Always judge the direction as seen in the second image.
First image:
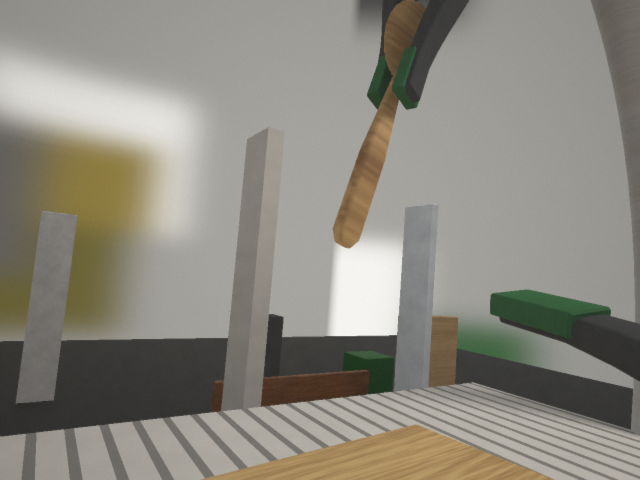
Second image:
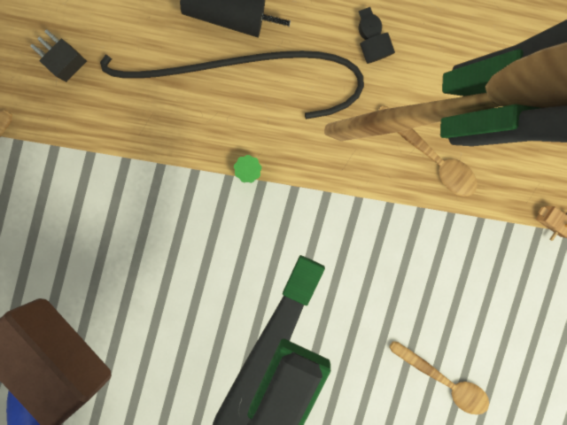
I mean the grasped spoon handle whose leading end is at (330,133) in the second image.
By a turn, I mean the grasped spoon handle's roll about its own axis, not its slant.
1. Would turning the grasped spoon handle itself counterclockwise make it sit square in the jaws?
yes
